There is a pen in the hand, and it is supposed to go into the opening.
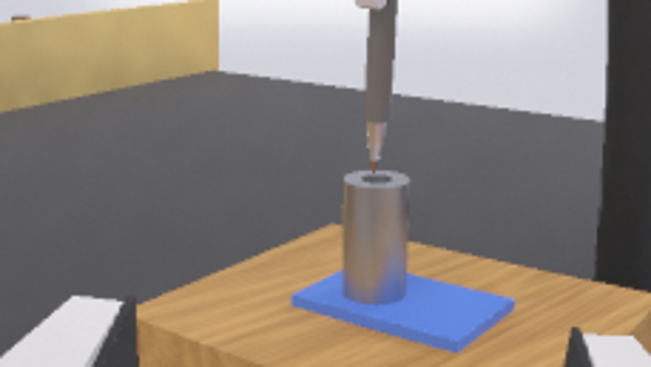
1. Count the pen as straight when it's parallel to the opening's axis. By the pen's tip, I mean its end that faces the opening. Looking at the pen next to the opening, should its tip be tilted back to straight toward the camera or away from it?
Its tip should be tilted back toward the camera.

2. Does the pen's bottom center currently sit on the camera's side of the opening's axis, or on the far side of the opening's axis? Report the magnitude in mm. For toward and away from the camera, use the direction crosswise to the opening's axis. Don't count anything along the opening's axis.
Can't tell exactly from this view: somewhere between 13 mm to the camera's side and 3 mm to the far side. I'd look again from closer, or from another side.

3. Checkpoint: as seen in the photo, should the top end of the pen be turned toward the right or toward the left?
left

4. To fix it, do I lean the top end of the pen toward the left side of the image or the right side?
Left side

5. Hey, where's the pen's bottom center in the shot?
(373,172)

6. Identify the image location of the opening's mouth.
(376,178)

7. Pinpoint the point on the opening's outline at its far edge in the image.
(376,174)

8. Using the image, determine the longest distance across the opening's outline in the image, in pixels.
32 px

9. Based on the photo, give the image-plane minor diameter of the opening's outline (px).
9 px

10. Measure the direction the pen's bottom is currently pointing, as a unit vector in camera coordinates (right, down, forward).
[-0.04, 0.92, 0.40]

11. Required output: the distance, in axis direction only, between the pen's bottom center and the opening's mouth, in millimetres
2 mm

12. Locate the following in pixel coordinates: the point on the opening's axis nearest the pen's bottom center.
(377,172)

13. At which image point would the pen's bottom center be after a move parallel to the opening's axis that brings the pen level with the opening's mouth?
(373,179)
